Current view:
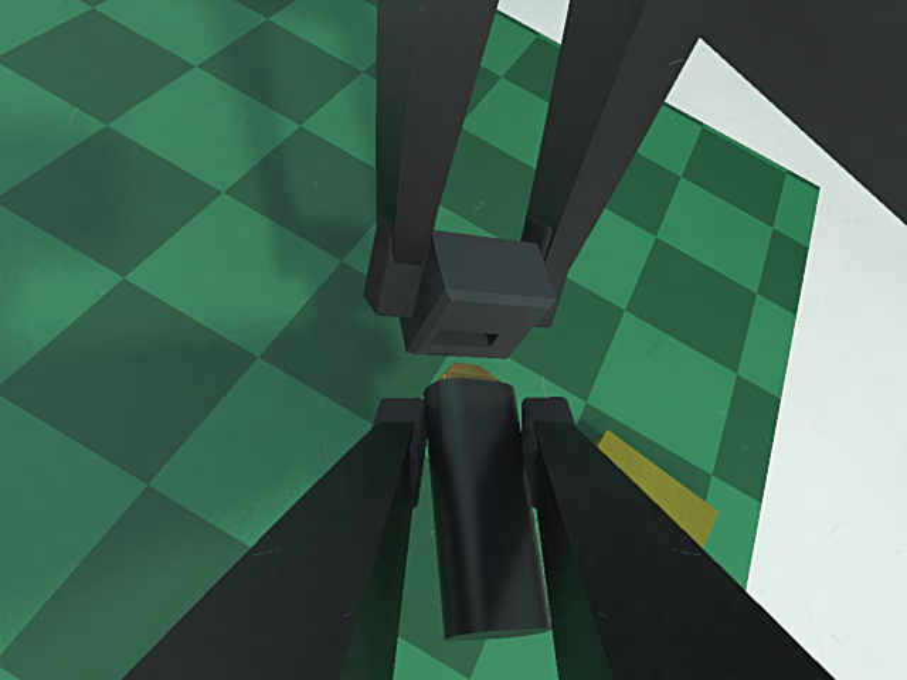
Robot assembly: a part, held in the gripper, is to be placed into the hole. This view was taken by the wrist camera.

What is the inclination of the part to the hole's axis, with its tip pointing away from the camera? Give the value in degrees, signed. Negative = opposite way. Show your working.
Tip at (466, 366)
50 mm back along its center line: (494, 599)
If it were straight, that would be at (522, 592)
The difference has a component of 2.3 px away from the camera
At about 1.05 px/mm, that's 2.3 / 1.05 = 2.2 mm
Its tail end leans asin(2.2 / 50) = 3° that way, so its tip points towards the camera
Answer: -3
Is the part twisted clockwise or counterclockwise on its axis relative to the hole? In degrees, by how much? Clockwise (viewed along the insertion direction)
2 degrees clockwise
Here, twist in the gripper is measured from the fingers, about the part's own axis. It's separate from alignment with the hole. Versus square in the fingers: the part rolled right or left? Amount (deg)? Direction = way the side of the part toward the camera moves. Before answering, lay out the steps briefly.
Across its tip, its midline runs from (453, 364) to (478, 367)
Square in the fingers, that would run from (452, 367) to (479, 364)
So it's rolled about 27° right
Answer: 27 degrees right
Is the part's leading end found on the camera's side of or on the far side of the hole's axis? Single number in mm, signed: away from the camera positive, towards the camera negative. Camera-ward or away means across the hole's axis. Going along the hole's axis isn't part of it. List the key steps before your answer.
Tip at (466, 366), hole at (465, 339)
Gap along the axis ≈ 8.5 mm
Pushed straight in, it lands at (458, 334)
Its miss has a component of 5.8 px towards the camera
Scale that way ≈ 2.24 px/mm
Offset = 5.8 / 2.24 = 2.6 mm
Answer: -2.6
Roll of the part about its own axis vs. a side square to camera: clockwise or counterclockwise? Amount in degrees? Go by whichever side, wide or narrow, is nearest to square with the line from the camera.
29 degrees clockwise
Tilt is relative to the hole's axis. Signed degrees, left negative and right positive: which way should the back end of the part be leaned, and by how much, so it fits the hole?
+6°
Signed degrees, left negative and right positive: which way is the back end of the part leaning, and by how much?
-6°
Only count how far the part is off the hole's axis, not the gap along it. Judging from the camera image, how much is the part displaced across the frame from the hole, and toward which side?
1.4 mm toward the left
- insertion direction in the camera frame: [-0.20, -0.83, 0.52]
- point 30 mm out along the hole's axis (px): (495, 456)
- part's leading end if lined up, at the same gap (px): (473, 370)
